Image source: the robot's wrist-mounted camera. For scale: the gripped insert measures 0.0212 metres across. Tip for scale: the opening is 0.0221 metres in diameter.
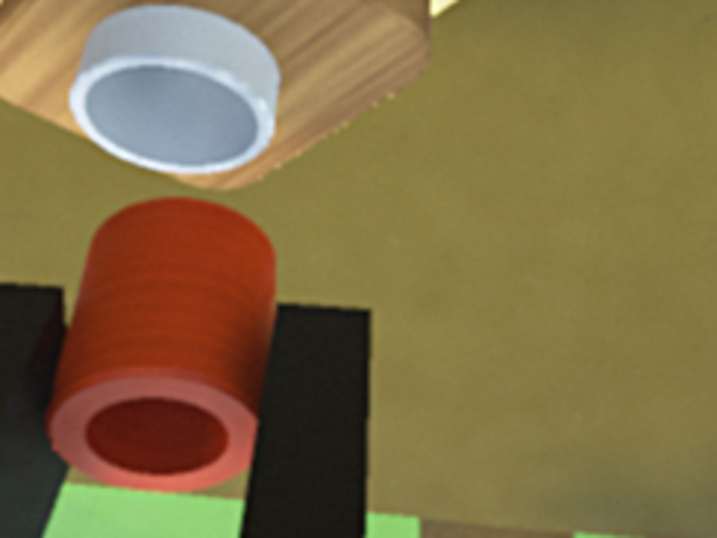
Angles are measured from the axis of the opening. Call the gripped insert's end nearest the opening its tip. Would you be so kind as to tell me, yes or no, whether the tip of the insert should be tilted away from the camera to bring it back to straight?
No
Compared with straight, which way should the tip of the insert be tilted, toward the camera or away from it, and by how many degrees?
Toward the camera, 15°
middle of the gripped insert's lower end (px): (183, 263)
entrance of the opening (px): (172, 119)
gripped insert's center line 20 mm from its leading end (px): (160, 418)
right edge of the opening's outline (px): (258, 136)
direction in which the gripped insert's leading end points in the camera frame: [-0.04, -0.63, 0.78]
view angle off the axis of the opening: 56°
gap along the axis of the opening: 20 mm
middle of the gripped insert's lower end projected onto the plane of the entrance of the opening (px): (210, 123)
